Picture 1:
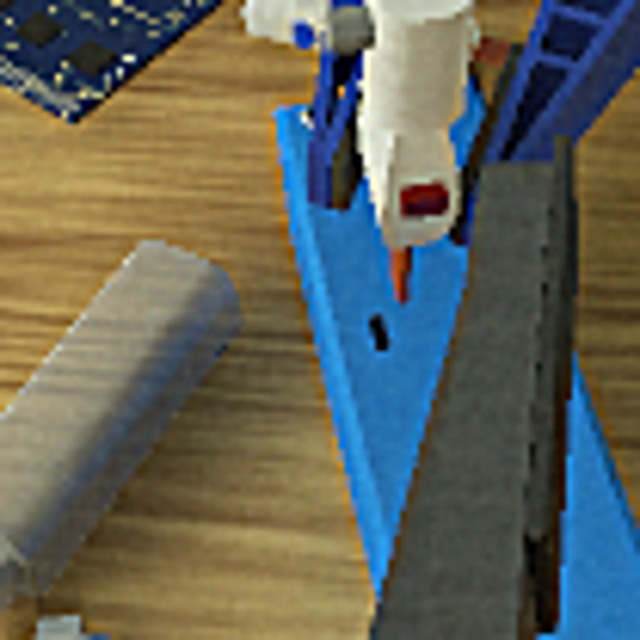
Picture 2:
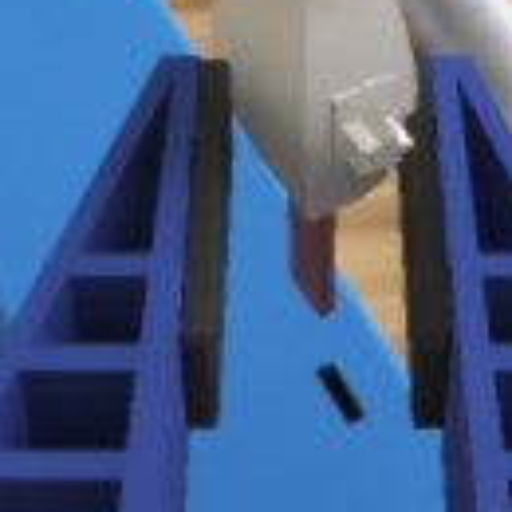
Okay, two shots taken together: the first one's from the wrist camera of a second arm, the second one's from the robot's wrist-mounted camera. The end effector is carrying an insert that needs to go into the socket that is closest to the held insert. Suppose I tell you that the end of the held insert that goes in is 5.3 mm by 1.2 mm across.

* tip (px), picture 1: [399, 289]
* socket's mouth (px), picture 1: [379, 332]
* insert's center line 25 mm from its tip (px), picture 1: [407, 167]
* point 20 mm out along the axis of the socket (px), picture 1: [370, 230]
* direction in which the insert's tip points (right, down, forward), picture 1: [-0.17, 0.63, 0.76]
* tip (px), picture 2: [311, 296]
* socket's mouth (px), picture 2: [340, 393]
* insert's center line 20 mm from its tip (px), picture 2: [311, 125]
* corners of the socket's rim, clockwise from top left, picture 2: [317, 371], [332, 364], [364, 415], [348, 422]
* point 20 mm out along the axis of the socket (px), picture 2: [374, 261]
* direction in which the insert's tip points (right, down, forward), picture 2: [0.00, 0.76, 0.65]
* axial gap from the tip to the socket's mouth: 12.0 mm
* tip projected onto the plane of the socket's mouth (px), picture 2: [295, 373]
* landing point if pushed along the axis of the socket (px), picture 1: [404, 348]
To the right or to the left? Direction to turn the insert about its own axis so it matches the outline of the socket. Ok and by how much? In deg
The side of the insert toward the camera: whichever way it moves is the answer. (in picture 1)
1 degree left
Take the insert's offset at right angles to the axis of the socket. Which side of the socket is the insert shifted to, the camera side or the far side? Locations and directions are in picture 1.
The camera side, 3.0 mm.
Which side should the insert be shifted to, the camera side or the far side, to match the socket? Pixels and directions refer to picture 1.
The far side, 3.0 mm.
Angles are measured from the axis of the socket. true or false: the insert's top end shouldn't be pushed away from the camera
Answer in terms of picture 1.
false
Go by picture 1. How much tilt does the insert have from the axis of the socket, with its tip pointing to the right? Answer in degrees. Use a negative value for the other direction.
-5
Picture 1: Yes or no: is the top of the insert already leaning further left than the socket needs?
no
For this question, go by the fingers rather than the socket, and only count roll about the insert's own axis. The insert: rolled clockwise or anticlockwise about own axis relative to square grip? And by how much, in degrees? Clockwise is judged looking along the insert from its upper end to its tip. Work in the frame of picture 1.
31 degrees anticlockwise
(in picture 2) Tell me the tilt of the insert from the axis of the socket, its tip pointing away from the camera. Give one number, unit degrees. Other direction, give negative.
-3
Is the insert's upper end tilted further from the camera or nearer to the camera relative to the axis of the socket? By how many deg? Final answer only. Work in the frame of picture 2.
3 degrees further
